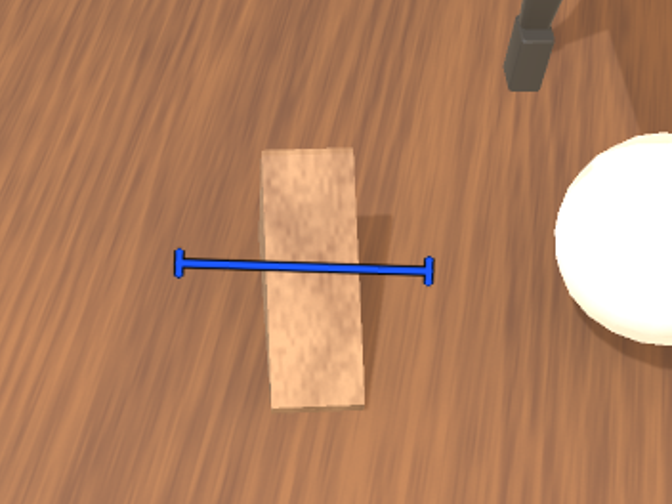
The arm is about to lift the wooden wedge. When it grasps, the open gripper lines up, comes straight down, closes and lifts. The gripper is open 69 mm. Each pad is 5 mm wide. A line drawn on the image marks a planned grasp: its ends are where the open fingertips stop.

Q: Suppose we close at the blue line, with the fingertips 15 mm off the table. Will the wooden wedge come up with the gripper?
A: Yes.
